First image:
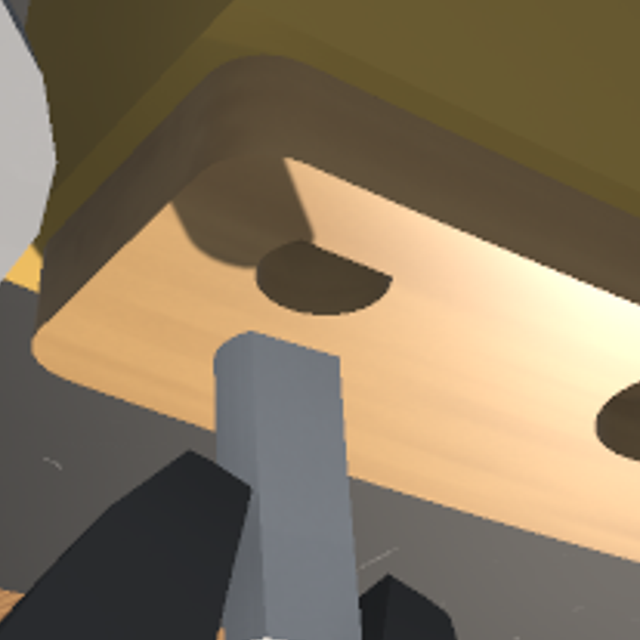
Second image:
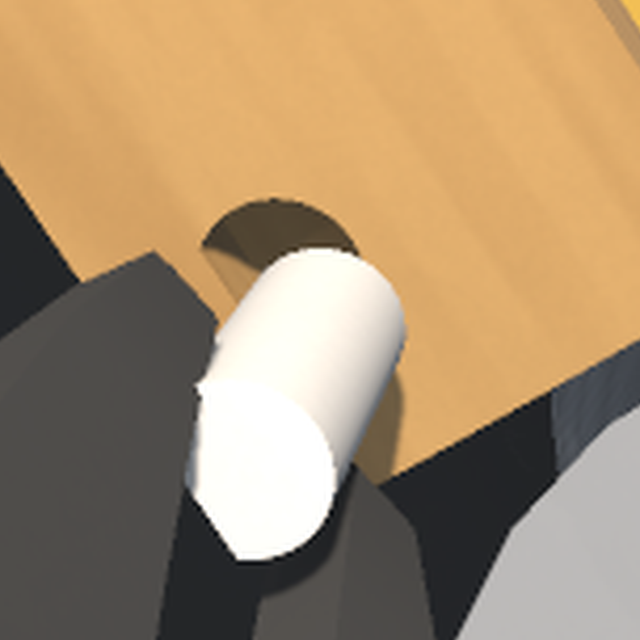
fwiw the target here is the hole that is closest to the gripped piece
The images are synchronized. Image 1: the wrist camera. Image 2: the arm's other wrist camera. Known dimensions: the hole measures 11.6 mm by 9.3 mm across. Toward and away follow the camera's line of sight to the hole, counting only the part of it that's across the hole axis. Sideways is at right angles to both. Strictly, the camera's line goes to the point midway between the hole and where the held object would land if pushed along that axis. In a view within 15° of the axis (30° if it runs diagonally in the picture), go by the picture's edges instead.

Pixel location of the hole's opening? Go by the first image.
[323, 278]

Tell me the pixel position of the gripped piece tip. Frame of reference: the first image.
[276, 359]

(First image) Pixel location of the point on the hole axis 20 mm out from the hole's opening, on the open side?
[322, 489]

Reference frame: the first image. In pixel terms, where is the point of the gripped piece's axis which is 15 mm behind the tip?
[285, 526]

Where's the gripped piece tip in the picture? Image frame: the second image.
[325, 326]

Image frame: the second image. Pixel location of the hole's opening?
[280, 280]

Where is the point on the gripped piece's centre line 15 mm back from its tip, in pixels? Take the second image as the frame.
[278, 403]

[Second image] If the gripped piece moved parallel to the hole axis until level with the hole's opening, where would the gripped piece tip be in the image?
[340, 287]

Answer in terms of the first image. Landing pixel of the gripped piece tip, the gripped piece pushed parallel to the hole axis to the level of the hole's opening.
[278, 285]

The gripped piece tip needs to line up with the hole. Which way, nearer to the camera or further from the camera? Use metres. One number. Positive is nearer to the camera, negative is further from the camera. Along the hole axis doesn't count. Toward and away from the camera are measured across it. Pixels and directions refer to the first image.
+0.0014

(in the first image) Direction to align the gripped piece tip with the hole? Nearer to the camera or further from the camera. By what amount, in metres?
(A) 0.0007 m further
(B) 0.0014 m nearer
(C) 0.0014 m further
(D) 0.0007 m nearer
B

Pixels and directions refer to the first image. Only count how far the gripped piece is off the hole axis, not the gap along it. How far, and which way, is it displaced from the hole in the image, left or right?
3.8 mm left

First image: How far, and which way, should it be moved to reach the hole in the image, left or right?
3.8 mm right

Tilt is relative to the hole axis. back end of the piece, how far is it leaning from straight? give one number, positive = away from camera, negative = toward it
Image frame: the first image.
+2°

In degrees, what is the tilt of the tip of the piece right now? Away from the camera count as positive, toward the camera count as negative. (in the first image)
-2°

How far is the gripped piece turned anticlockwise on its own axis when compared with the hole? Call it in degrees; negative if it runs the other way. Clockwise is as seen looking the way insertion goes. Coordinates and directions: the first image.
0

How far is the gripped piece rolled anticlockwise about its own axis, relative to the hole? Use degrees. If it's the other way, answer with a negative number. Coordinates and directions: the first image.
0

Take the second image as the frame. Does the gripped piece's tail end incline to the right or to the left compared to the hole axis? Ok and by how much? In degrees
Left, 3°
